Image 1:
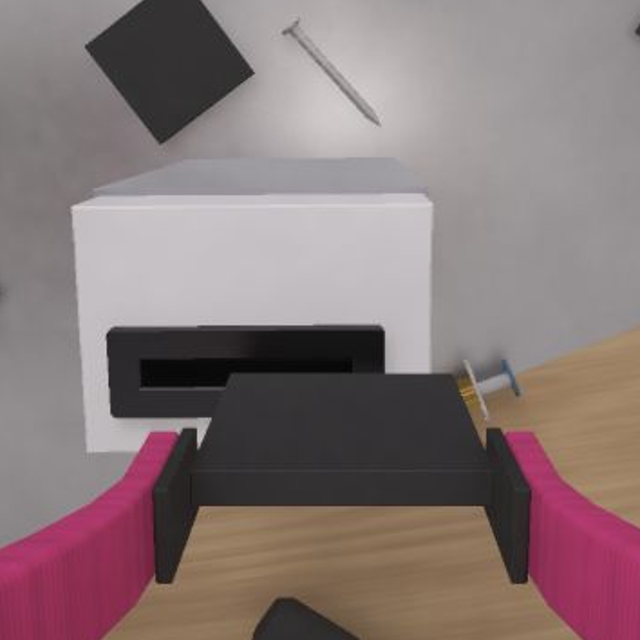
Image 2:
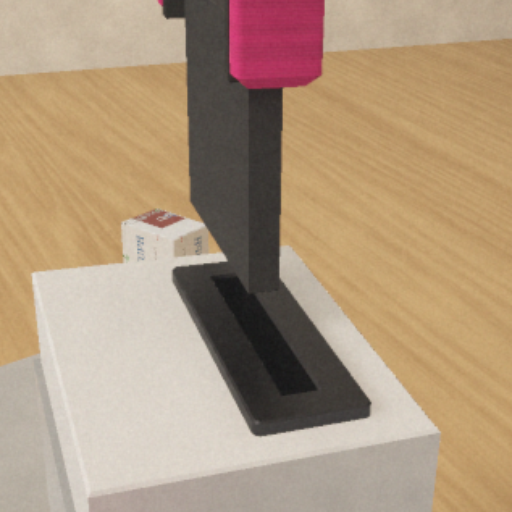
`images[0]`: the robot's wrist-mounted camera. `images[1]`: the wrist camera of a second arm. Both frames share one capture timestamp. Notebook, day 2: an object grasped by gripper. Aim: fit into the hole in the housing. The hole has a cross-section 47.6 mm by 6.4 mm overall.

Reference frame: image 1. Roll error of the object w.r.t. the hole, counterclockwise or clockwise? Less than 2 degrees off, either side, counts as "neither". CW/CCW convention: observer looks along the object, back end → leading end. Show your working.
Across its leading end, its midline runs from (231, 386) to (452, 386)
Matched to the hole, that would run from (231, 387) to (452, 385)
So it's rolled about 0°
Answer: neither

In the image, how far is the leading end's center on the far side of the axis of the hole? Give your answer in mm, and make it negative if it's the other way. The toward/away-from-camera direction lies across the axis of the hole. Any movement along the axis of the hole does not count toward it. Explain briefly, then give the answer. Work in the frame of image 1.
Image 1: leading end at (341, 386), hole at (246, 374)
Image 2: leading end at (230, 242), hole at (260, 327)
Let g be the gap along the axis, d the offset away from image 1's camera, and s the offset to the right in image 1
s ≈ 20.9 mm
In image 1 it looks -4.1 mm out along the axis: 0.34 g + 0.93 d - 0.16 s = -4.1
In image 2 it looks 17.1 mm out along the axis: 0.88 g + 0.05 d + 0.47 s = 17.1
Solving: g = 8.5 mm, d = -3.9 mm
Answer: -3.9
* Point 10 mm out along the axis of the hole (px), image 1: (240, 389)
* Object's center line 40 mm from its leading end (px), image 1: (341, 468)
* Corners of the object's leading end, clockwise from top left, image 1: (231, 373), (452, 373), (451, 399), (231, 399)
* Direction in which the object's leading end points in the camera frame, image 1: [0.00, -0.16, 0.99]
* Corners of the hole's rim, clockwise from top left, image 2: (212, 276), (242, 273), (319, 388), (283, 394)
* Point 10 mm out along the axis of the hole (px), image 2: (261, 279)
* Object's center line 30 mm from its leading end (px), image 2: (229, 95)
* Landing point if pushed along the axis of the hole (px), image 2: (230, 280)
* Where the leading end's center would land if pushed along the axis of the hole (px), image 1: (341, 373)
